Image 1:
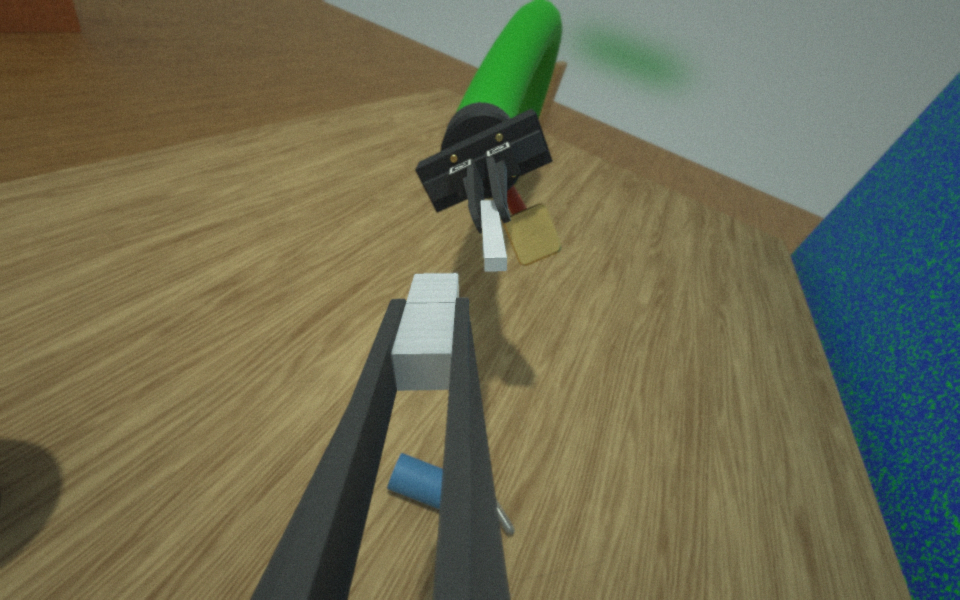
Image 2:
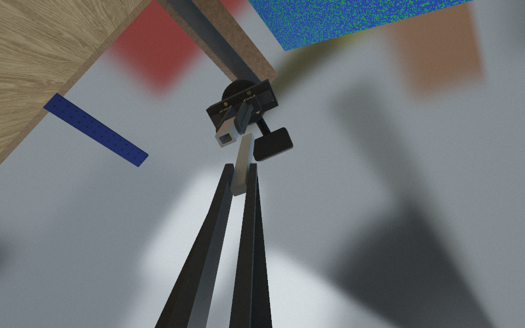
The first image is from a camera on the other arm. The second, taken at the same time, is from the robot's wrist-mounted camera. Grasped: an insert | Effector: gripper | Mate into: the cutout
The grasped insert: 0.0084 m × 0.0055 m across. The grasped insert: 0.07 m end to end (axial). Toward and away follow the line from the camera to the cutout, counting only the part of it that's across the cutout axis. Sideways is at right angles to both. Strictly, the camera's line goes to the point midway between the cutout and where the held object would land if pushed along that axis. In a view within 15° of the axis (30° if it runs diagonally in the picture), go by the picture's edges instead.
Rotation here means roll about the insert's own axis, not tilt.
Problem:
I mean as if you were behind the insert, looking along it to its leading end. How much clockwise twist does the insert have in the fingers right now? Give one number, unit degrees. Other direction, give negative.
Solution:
-22
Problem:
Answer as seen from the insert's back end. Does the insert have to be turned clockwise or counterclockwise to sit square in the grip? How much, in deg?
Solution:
22° clockwise
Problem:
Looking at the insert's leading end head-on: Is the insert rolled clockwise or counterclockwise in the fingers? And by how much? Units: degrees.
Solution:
22° clockwise
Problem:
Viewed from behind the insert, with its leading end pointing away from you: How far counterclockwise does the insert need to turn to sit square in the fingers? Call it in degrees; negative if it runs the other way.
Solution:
-22
